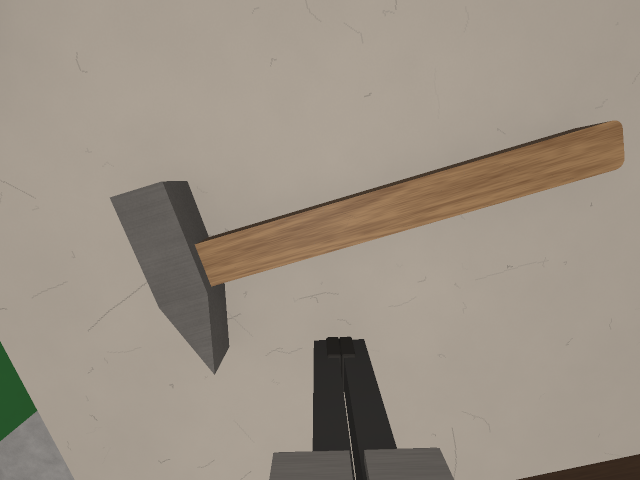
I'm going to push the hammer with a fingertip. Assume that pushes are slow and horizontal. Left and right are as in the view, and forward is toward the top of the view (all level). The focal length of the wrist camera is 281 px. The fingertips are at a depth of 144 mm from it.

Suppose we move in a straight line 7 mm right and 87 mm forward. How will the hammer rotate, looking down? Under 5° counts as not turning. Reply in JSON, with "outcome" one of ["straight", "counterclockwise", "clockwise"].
{"outcome": "counterclockwise"}
